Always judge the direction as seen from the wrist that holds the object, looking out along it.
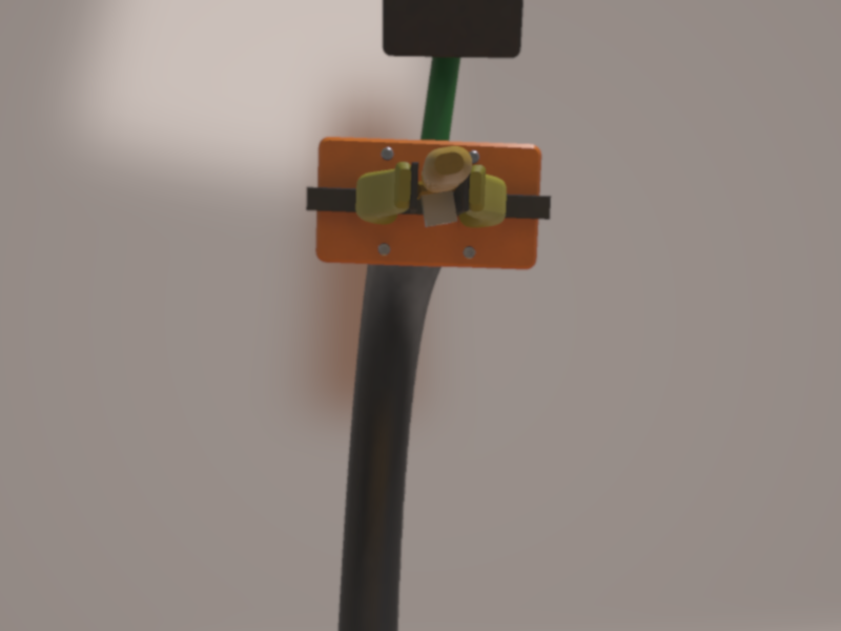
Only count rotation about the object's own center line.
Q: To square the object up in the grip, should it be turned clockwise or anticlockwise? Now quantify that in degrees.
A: 12 deg anticlockwise
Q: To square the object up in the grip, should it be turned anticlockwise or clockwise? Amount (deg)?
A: 12 deg anticlockwise
